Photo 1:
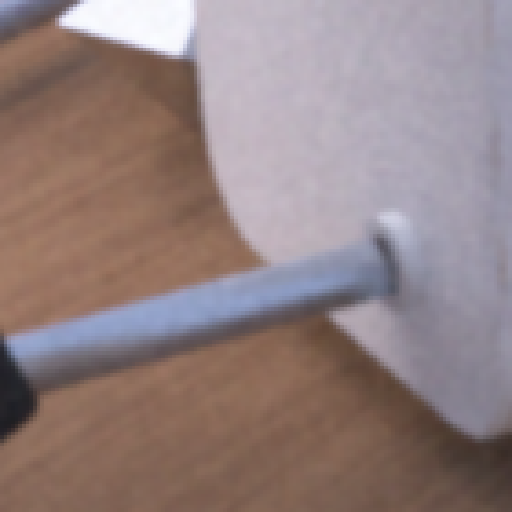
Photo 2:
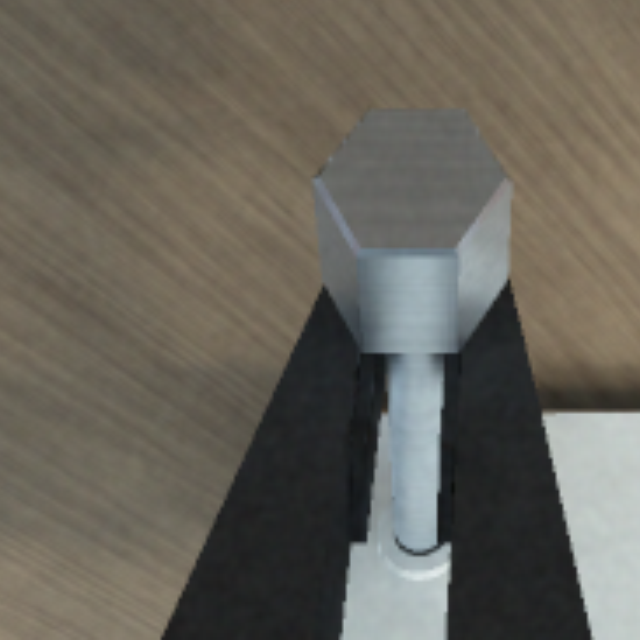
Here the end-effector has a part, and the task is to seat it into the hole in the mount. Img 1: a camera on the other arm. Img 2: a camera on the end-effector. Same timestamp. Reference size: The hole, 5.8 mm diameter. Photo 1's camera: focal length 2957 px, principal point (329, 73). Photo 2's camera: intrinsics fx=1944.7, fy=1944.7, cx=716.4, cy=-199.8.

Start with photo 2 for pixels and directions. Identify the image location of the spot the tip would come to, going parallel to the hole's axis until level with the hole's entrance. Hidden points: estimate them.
(421, 528)

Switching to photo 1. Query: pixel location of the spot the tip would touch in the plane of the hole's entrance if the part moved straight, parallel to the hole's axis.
(385, 265)

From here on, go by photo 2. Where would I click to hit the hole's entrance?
(421, 528)

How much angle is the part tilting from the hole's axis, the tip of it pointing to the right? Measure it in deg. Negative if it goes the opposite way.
0

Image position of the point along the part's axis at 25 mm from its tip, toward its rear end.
(418, 415)

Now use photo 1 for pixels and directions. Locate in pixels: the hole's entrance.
(385, 265)

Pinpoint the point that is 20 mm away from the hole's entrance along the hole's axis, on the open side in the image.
(181, 322)

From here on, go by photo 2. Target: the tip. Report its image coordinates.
(421, 524)

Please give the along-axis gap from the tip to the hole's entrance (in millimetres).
1

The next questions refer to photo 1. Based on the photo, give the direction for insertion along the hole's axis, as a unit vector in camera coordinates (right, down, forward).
[0.90, -0.23, 0.37]

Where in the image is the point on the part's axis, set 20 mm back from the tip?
(169, 326)

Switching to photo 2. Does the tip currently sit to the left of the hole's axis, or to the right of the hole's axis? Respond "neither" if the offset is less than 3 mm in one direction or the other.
neither

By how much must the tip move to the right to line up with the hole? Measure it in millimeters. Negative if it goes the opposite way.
0

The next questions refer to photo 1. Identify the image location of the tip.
(373, 269)
